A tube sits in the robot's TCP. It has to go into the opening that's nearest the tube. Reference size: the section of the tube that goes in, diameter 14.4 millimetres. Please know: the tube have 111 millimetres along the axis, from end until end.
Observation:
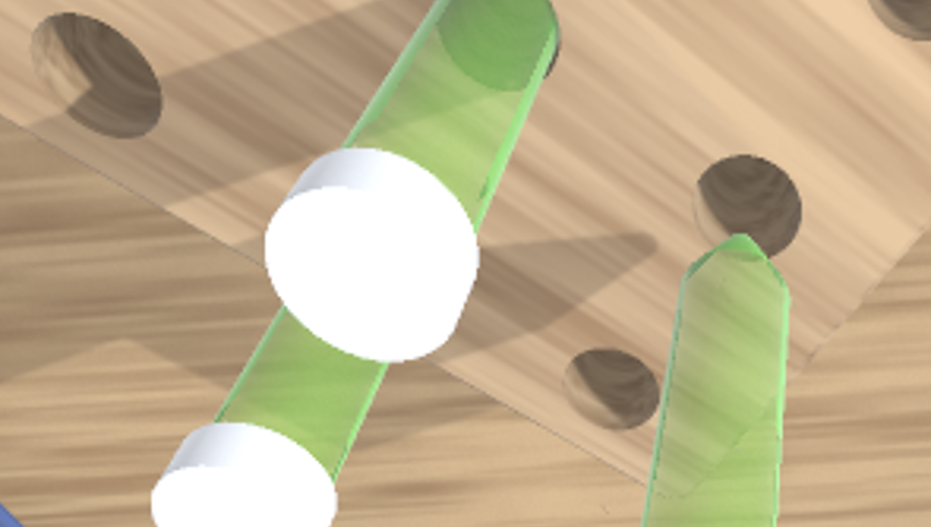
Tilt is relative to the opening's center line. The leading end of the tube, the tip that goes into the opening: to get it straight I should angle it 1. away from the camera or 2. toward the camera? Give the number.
1

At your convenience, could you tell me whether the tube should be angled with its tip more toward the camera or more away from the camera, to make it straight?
Away
